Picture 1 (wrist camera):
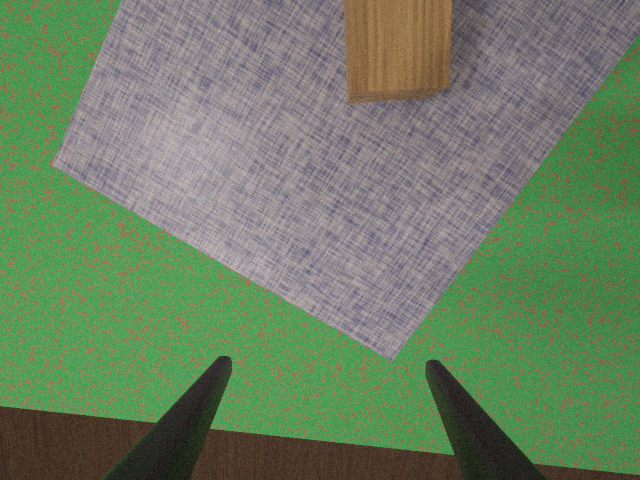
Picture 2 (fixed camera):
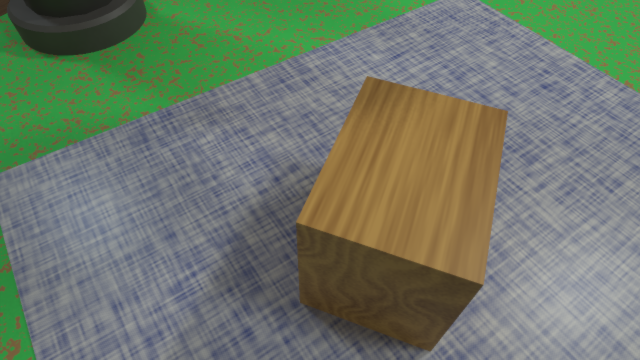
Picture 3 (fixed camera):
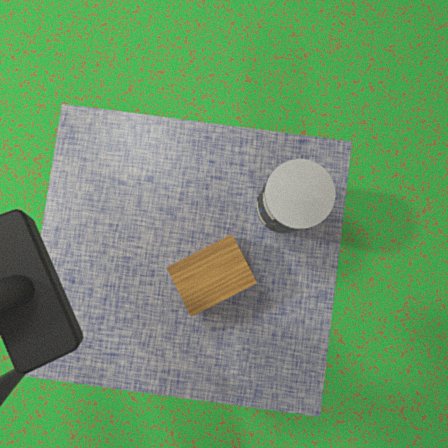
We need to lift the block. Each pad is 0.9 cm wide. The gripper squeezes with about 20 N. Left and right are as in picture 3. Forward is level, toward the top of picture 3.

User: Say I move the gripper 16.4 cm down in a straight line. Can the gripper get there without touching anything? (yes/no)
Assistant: yes
